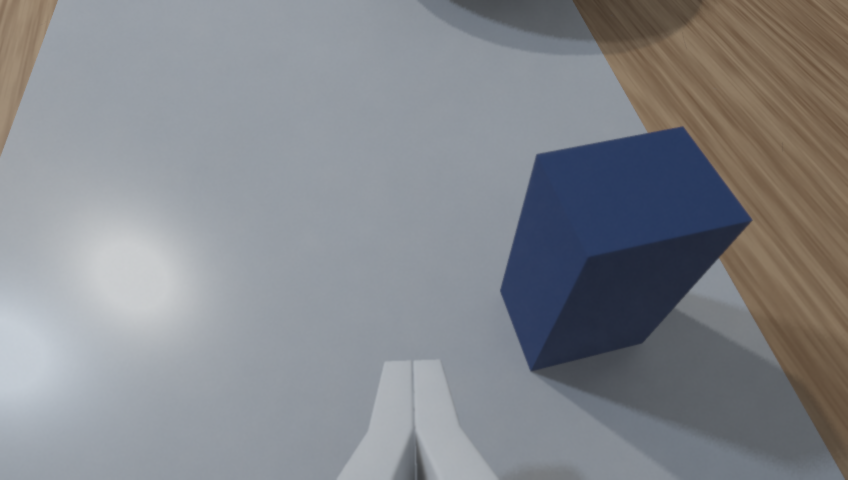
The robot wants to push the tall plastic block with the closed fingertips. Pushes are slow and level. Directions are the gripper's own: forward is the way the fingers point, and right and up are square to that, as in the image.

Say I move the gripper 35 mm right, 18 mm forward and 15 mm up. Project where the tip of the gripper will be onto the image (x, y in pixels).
(553, 291)

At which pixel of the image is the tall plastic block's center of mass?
(597, 263)

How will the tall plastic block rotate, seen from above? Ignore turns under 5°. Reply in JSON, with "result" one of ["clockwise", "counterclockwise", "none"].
{"result": "none"}

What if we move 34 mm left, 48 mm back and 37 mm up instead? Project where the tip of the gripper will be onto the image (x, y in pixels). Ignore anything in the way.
(109, 350)
